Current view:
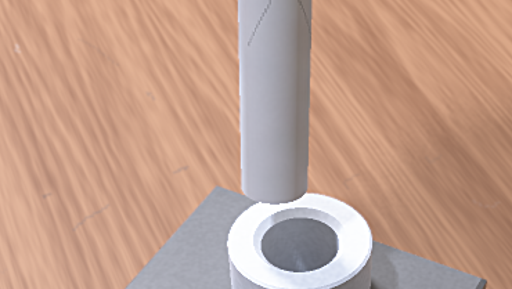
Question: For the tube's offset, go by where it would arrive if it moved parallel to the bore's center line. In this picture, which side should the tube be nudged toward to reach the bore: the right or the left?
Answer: It should be nudged toward the right.
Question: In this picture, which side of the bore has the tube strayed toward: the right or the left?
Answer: It has strayed toward the left.
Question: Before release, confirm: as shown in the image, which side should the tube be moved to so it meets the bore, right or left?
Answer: Right
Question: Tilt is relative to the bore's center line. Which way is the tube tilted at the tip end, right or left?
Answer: Left
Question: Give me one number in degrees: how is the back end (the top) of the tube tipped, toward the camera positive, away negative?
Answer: -9°
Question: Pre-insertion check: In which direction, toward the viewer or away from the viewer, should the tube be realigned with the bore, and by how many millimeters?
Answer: Toward the viewer, 1.5 mm
